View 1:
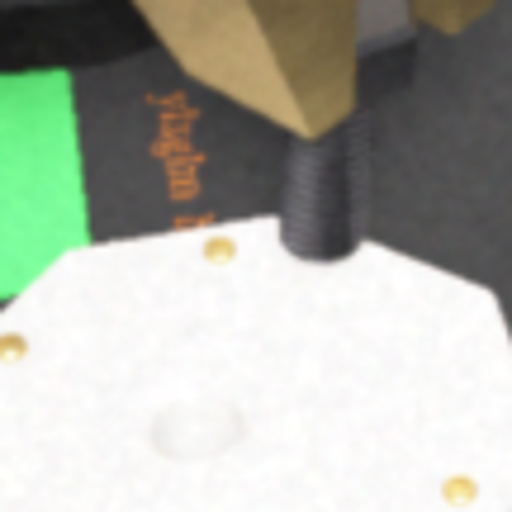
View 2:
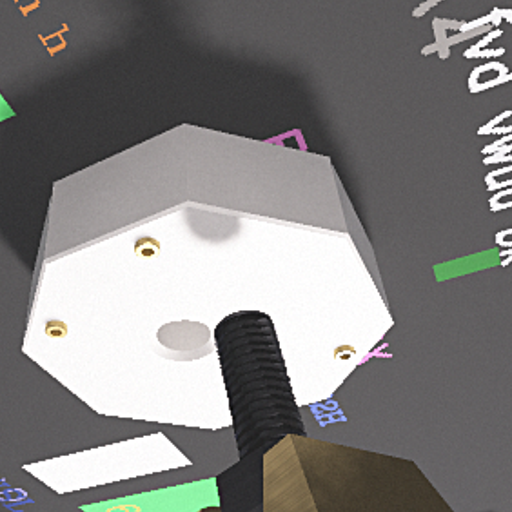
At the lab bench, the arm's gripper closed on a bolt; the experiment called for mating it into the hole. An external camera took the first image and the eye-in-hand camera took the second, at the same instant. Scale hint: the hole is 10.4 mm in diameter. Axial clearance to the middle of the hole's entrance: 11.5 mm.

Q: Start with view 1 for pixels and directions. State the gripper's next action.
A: Swing the bolt's back end 6° left, pivoting on its tip. Move the bolt 15.3 mm left and 14.7 mm toward the camera. Then push it straight in.

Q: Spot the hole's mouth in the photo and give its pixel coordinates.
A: (195, 418)

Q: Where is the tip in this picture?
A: (320, 237)

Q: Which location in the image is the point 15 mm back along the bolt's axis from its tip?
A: (329, 133)

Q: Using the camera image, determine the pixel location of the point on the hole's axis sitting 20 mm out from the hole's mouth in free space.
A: (181, 281)

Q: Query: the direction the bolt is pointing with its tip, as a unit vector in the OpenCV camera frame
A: [-0.12, 0.77, 0.62]

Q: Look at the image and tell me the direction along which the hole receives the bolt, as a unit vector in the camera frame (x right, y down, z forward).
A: [0.00, 0.77, 0.63]

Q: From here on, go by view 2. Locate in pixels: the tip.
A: (243, 328)

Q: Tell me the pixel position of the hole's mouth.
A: (183, 341)

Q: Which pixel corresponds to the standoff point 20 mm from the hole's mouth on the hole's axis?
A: (187, 437)

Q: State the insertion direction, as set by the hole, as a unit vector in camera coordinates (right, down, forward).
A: [-0.01, -0.76, 0.65]

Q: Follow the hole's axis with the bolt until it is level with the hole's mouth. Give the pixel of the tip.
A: (237, 273)

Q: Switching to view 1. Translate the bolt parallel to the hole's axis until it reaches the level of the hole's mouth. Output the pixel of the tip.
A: (325, 314)

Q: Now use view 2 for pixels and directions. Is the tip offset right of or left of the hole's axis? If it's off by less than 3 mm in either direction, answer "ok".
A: Right

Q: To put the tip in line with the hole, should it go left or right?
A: Left
